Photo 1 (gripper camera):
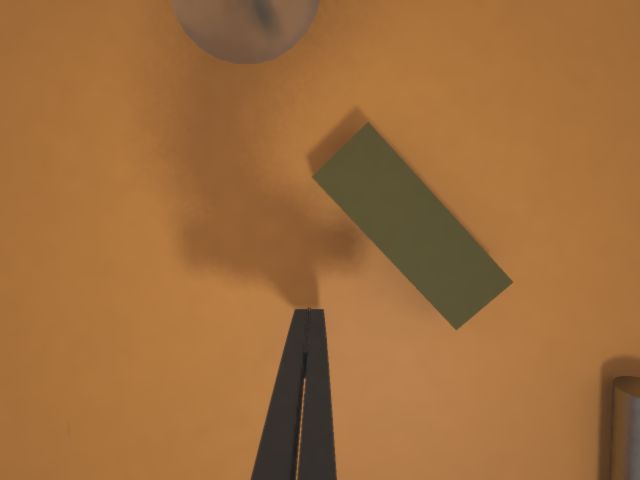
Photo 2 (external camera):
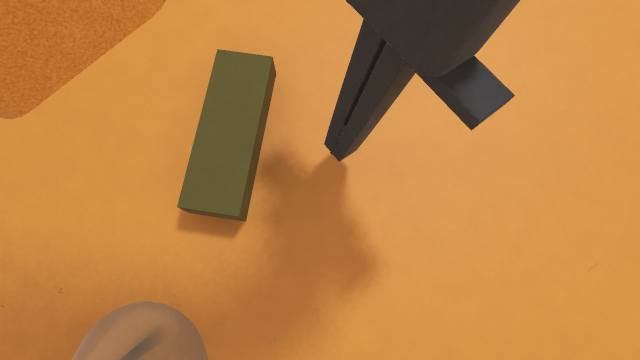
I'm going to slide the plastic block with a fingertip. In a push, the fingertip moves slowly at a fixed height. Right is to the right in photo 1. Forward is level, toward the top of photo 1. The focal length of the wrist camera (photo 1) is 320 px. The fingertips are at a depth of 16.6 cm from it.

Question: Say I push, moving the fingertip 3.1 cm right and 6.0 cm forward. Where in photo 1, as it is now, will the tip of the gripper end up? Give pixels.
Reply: [373, 202]

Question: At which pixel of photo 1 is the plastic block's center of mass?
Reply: [408, 228]

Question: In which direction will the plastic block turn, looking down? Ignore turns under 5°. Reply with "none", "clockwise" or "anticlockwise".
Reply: clockwise

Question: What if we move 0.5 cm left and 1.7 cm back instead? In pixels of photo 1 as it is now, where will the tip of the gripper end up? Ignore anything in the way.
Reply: [300, 349]

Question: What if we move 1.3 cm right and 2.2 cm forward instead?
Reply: [335, 278]
